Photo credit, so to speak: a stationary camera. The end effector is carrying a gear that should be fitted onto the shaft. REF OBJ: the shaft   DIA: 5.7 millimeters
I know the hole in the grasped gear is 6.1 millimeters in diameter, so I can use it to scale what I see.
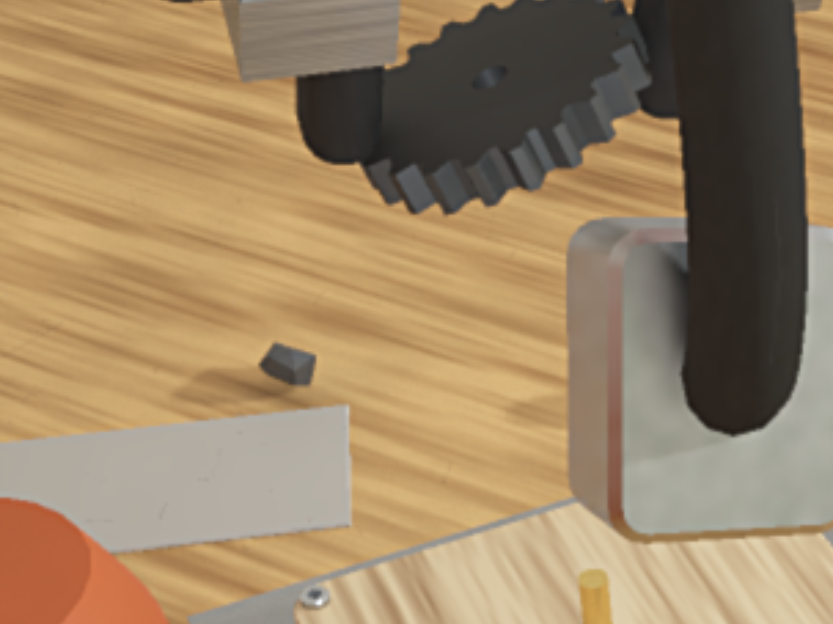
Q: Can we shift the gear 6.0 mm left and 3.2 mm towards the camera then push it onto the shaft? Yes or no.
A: No. That move goes the wrong way. Swing the gear's tail end 18 degrees right, pivoting on its leading end. Shift the gear 6.0 mm right and 3.2 mm towards the camera. Then push it straight on.
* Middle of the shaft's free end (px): (593, 578)
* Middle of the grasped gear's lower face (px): (509, 117)
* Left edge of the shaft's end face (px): (578, 579)
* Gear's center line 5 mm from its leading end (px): (496, 91)
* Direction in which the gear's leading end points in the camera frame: [0.34, 0.67, 0.66]
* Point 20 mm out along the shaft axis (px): (584, 495)
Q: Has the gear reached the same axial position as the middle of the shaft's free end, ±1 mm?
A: No
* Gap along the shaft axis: 95.7 mm
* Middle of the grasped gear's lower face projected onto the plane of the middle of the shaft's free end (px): (560, 570)
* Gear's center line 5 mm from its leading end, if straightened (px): (506, 88)
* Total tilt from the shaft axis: 18 degrees
